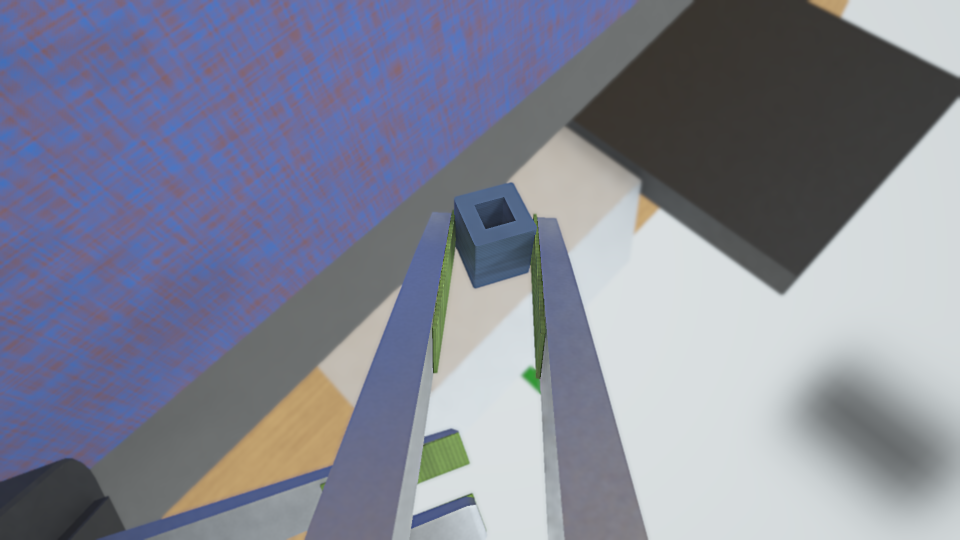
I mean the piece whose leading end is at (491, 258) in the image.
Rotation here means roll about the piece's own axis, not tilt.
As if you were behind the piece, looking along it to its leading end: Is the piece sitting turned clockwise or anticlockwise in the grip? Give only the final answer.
Anticlockwise
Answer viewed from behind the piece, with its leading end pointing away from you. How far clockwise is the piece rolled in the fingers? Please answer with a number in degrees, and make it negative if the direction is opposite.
-23.3
